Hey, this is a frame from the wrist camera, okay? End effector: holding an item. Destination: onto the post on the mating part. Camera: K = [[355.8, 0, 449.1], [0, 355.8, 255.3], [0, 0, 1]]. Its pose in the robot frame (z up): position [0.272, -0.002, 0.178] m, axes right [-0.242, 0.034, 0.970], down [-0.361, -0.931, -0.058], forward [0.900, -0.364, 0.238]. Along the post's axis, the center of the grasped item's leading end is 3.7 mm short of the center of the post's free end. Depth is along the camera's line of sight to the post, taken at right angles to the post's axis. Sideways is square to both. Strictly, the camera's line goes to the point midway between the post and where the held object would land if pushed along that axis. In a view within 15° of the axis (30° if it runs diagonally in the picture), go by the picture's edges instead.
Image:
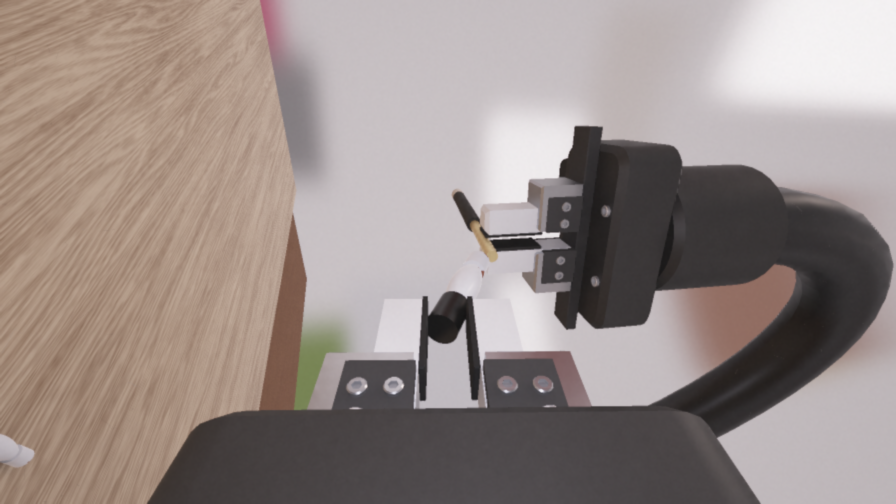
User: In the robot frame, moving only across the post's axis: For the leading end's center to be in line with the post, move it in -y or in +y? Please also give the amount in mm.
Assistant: 0 mm

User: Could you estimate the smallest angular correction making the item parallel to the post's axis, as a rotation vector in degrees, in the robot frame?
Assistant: [1, 23, -5]

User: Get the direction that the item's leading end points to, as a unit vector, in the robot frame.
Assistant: [0.85, 0.09, 0.52]

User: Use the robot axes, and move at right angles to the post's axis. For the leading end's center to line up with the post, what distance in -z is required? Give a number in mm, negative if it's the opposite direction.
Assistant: -7

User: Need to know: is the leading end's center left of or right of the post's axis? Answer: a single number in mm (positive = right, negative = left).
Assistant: -6

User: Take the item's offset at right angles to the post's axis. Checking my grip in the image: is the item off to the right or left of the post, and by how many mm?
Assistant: Left, 6 mm

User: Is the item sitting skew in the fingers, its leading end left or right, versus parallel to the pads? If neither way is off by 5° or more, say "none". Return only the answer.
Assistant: right

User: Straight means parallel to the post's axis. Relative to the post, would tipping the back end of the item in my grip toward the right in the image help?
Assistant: Yes

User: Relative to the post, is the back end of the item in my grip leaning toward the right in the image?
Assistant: No

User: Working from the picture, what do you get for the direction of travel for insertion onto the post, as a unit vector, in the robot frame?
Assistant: [0.99, 0.00, 0.15]

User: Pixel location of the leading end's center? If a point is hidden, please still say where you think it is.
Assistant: (478, 260)

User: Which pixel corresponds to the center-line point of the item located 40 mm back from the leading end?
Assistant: (449, 313)

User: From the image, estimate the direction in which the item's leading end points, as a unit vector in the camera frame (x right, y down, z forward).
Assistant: [0.30, -0.42, 0.86]

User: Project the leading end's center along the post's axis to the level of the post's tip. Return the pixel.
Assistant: (477, 257)

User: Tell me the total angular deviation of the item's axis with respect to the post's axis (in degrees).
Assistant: 24°
